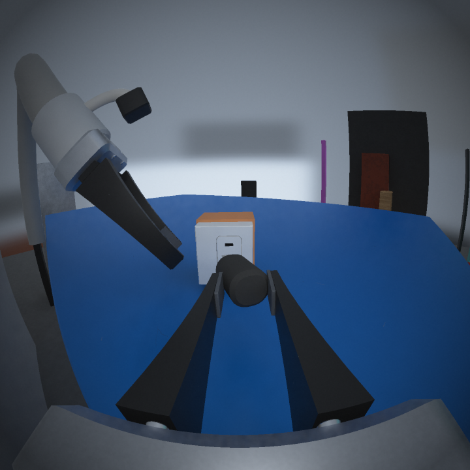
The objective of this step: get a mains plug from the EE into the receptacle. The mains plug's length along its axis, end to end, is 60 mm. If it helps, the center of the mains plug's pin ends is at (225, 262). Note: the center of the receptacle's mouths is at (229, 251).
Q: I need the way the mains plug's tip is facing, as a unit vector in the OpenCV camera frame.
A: [-0.29, -0.16, 0.94]

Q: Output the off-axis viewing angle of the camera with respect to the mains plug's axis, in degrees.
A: 22 deg

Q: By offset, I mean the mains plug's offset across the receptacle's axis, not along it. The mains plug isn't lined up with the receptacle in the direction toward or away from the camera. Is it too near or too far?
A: Too far

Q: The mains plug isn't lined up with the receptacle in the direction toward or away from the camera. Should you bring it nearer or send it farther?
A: Nearer

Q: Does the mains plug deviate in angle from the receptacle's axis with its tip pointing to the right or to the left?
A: left

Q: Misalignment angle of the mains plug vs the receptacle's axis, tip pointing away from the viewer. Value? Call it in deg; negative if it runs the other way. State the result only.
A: 9
